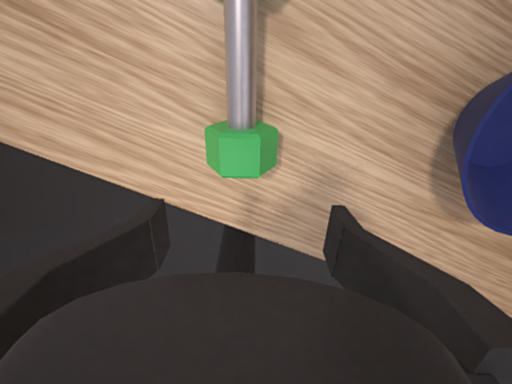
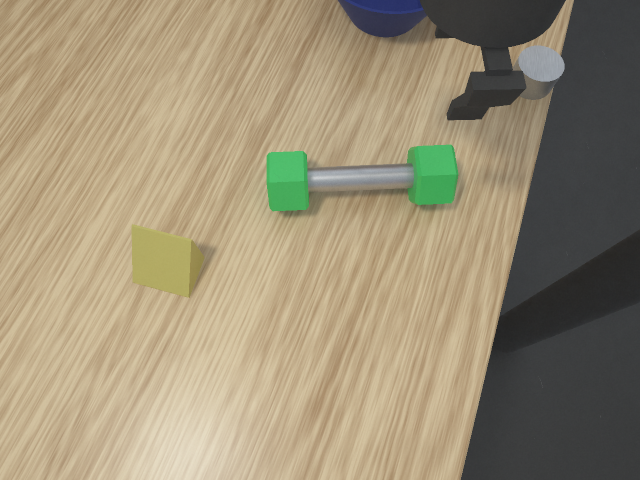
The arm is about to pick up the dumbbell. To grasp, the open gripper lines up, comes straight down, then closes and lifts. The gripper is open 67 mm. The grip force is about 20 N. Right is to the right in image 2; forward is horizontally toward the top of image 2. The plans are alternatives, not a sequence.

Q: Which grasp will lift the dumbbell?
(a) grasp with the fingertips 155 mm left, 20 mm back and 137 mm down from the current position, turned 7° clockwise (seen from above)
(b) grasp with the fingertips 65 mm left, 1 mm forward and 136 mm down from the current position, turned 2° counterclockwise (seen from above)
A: (b)

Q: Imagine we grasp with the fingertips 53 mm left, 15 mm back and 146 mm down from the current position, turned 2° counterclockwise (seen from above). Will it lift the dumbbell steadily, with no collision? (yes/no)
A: yes

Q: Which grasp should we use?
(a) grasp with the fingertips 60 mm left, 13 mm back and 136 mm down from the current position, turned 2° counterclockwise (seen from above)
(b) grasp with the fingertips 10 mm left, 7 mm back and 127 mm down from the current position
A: (a)

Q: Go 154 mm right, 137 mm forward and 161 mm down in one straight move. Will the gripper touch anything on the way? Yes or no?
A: Yes

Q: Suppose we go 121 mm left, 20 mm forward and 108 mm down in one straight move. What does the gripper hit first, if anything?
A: The dumbbell

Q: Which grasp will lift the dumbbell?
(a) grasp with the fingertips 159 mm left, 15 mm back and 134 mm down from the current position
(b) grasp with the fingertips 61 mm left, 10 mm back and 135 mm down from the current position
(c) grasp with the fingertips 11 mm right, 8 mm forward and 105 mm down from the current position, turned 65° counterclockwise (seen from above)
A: (b)

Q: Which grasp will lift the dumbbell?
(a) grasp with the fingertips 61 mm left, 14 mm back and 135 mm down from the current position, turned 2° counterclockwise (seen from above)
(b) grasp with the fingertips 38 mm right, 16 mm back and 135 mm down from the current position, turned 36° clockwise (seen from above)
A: (a)

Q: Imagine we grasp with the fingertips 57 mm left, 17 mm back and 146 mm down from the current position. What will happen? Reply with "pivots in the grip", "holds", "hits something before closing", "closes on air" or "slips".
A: holds
